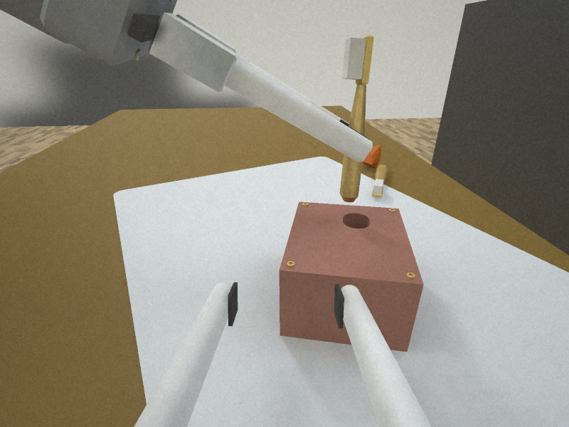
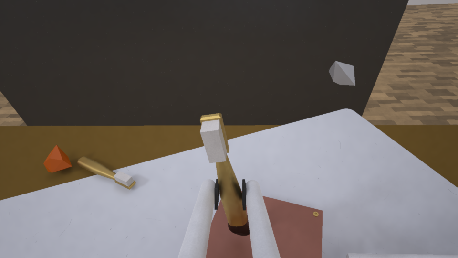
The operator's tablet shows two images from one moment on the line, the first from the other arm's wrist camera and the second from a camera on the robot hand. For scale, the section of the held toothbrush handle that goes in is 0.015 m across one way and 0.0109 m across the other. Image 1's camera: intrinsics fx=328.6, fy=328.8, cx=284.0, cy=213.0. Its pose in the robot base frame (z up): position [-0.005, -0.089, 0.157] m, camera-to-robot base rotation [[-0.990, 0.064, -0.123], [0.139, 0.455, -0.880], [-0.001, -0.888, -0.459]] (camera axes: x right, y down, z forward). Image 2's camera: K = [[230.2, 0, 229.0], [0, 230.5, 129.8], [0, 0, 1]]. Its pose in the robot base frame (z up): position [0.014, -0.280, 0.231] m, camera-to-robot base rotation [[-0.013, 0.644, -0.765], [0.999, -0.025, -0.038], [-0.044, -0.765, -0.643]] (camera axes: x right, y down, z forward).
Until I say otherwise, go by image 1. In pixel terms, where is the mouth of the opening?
(356, 220)
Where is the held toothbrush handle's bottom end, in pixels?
(348, 200)
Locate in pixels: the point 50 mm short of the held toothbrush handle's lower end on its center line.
(357, 123)
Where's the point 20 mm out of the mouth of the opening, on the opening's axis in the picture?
(359, 193)
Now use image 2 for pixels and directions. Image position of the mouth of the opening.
(240, 224)
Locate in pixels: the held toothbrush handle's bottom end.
(238, 222)
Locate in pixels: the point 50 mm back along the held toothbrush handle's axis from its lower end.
(226, 178)
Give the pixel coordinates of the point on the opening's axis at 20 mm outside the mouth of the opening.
(240, 211)
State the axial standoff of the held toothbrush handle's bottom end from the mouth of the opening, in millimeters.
15 mm
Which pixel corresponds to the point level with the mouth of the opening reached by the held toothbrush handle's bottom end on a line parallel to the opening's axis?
(238, 231)
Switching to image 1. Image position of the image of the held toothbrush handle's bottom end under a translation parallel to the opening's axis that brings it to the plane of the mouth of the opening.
(346, 219)
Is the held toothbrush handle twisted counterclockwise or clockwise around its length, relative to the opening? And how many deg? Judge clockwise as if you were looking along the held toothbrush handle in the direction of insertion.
Counterclockwise, 16.9°
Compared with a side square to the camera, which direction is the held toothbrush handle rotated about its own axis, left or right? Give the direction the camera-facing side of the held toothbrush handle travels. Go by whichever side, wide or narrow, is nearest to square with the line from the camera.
Right
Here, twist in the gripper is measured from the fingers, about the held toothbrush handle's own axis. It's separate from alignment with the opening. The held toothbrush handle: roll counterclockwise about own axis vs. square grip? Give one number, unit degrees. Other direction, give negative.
-0.5
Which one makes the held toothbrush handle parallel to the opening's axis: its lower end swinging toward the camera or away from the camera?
Away
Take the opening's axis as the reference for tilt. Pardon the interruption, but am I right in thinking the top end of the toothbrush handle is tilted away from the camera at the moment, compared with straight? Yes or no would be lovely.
Yes
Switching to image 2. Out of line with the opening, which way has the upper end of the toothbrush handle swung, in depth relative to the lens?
Away from the lens
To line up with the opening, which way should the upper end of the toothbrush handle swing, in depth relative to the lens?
Toward the lens
